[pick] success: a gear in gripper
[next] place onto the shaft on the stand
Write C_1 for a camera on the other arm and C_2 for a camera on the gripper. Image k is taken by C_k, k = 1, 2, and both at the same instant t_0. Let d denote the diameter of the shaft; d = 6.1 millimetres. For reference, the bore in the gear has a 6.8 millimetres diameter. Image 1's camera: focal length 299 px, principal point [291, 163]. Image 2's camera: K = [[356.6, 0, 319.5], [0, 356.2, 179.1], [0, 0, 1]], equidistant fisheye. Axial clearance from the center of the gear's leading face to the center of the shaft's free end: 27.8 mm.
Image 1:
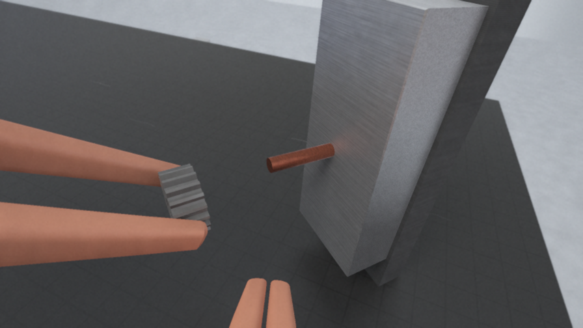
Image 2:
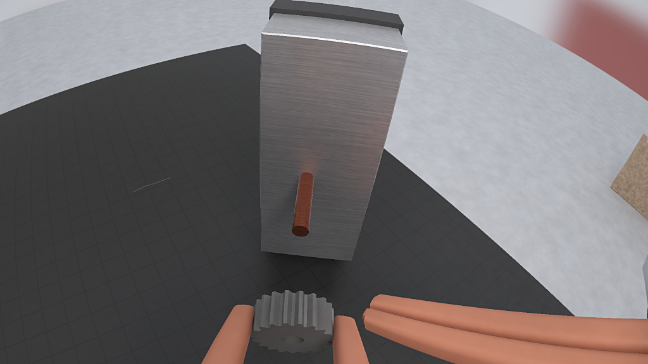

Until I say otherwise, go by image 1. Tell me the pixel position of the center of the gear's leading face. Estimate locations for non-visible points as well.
[199, 197]
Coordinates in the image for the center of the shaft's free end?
[269, 165]
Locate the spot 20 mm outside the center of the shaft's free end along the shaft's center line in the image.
[218, 178]
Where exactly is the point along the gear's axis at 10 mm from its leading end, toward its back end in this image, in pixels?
[170, 206]
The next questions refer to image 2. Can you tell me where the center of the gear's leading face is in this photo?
[293, 309]
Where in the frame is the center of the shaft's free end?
[300, 231]
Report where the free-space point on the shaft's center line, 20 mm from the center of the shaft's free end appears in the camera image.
[294, 279]
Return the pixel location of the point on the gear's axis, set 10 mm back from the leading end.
[292, 338]
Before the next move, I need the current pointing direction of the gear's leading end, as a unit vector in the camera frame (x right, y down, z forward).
[0.00, -0.68, 0.74]
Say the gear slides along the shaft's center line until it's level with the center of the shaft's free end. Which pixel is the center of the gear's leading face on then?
[301, 241]
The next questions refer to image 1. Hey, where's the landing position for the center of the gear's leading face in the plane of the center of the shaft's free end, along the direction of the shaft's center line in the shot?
[270, 177]
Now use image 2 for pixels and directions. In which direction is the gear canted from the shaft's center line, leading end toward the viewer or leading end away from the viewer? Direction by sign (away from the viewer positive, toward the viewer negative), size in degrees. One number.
0
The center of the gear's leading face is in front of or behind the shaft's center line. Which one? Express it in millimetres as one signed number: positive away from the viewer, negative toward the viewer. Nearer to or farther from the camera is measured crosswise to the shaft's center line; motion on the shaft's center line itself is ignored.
6
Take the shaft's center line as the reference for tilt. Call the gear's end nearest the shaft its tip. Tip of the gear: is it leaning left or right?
Left.
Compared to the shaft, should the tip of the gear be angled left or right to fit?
Right.
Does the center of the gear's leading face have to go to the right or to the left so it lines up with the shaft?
Left
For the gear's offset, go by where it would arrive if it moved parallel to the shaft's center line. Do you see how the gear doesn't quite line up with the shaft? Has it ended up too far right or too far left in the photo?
It's ended up too far right.
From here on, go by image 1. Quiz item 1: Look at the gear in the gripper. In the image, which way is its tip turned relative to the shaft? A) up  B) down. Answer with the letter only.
A
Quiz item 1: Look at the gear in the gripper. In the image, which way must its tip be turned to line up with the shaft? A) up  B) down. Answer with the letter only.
B
